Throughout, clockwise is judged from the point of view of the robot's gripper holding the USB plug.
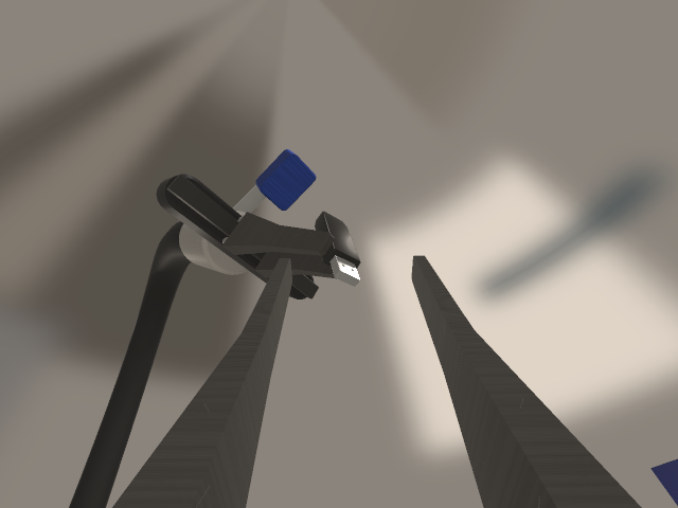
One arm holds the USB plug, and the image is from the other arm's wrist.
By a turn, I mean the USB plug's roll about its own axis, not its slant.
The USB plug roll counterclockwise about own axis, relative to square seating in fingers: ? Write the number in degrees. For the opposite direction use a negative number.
-16
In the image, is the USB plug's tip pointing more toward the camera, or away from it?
Toward
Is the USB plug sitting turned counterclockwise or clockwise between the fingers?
Clockwise
